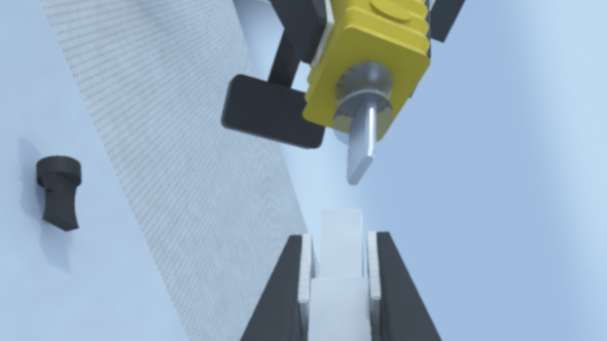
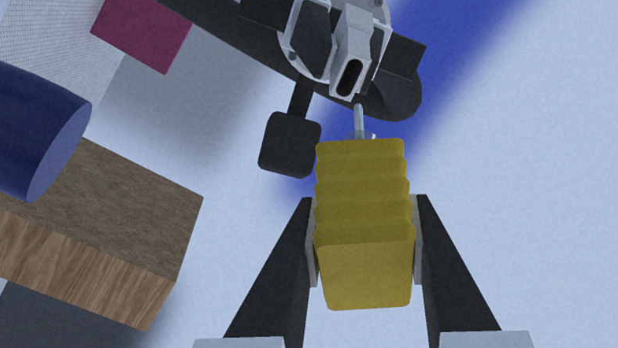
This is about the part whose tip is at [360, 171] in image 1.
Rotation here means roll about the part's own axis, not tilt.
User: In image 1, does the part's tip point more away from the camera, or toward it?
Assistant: Toward
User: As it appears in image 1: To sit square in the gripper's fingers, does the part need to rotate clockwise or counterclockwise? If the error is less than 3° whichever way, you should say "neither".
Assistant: neither
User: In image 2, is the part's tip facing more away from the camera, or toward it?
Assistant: Away
